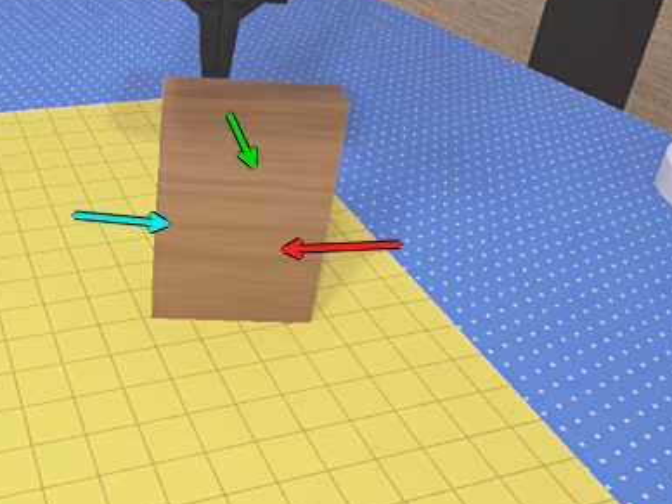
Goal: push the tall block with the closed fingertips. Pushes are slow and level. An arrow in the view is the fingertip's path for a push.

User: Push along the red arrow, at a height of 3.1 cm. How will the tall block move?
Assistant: It slides along with almost no turn.
